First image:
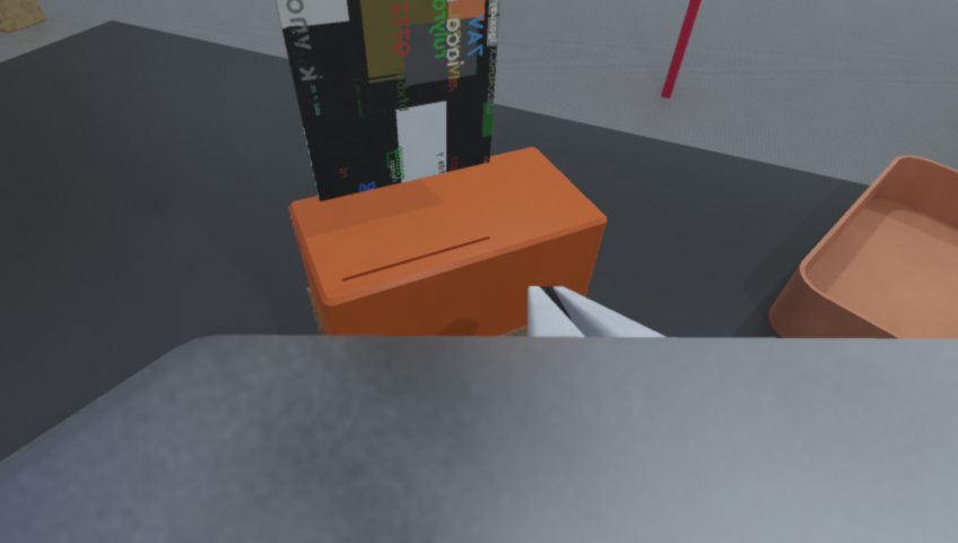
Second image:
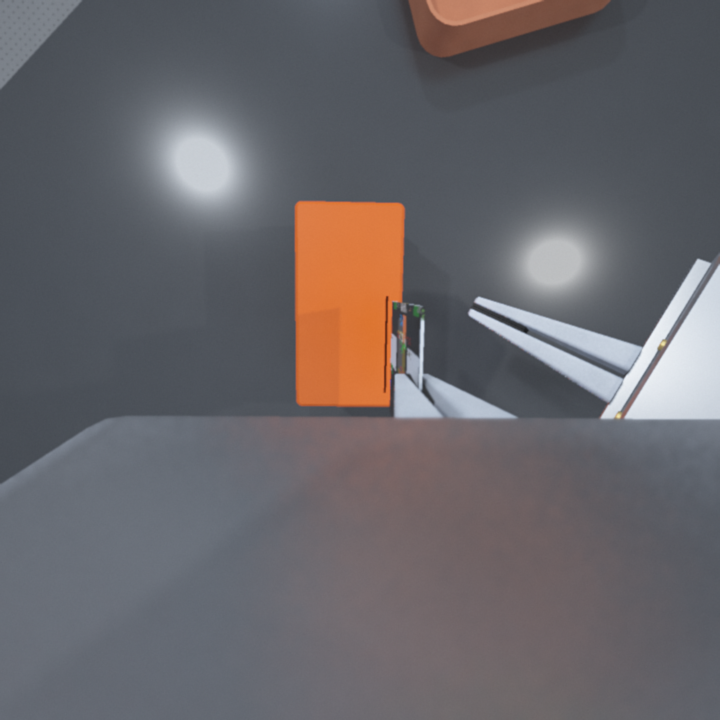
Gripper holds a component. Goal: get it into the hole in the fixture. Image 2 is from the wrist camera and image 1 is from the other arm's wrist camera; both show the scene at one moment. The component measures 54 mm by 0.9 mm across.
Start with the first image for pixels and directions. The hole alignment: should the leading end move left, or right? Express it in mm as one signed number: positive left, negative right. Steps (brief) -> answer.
Leading end at [409, 180], hole at [420, 257]
Gap along the axis ≈ 32.7 mm
Pushed straight in, it lands at [414, 259]
Its miss has a component of 5.6 px left
Scale that way ≈ 2.9 px/mm
Offset = 5.6 / 2.9 = 1.9 mm
Answer: -1.9
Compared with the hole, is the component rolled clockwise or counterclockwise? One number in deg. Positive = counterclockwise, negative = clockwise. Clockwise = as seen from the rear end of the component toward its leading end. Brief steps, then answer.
Across its leading end, its midline runs from [324, 200] to [485, 162]
Matched to the hole, that would run from [324, 200] to [485, 162]
So it's rolled about 0°
Answer: 0
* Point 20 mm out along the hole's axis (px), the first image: [417, 212]
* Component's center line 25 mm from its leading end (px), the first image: [404, 102]
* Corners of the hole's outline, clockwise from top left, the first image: [344, 277], [486, 236], [488, 239], [345, 280]
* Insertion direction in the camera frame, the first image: [-0.05, 0.71, 0.70]
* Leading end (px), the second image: [391, 357]
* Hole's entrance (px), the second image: [385, 345]
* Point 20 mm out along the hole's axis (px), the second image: [389, 349]
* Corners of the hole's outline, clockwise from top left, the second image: [385, 297], [388, 297], [386, 391], [383, 391]
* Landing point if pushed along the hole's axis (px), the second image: [385, 348]
